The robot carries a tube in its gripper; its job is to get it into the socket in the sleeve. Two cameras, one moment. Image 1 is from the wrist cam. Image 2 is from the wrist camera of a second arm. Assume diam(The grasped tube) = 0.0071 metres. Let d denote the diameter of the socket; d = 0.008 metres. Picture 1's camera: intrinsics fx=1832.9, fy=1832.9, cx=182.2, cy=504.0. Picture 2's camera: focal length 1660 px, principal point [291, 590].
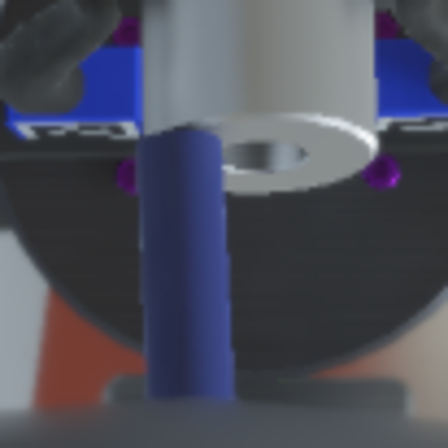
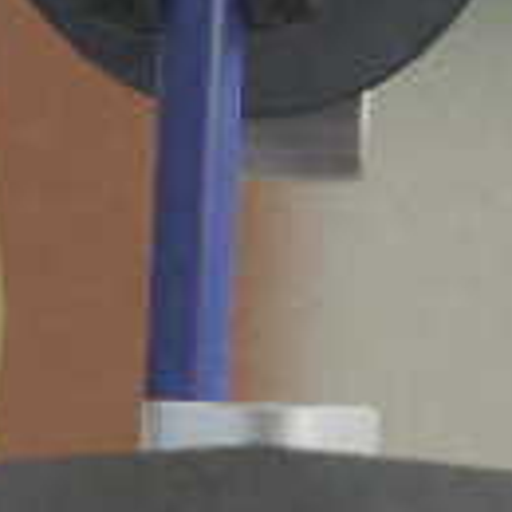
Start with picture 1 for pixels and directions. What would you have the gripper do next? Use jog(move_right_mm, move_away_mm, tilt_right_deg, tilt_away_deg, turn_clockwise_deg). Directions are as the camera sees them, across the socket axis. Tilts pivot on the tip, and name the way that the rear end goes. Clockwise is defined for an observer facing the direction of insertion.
jog(6.8, 4.9, -2, -1, 0)
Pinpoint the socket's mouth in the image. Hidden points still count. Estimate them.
[259, 158]
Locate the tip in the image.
[179, 143]
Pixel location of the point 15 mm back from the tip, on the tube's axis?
[186, 320]
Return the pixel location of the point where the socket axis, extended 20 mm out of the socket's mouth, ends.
[264, 387]
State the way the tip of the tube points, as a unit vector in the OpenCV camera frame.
[-0.04, -0.99, 0.12]
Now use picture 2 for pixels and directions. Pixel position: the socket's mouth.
[260, 405]
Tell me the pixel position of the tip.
[184, 400]
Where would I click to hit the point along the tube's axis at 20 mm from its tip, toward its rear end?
[195, 168]
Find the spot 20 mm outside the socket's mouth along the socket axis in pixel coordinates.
[266, 166]
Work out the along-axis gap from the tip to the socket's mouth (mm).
0.3
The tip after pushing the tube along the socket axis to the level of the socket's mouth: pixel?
[184, 403]
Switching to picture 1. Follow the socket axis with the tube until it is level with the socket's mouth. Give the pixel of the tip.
[179, 140]
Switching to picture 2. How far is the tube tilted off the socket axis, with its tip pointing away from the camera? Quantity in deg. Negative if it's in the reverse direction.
1
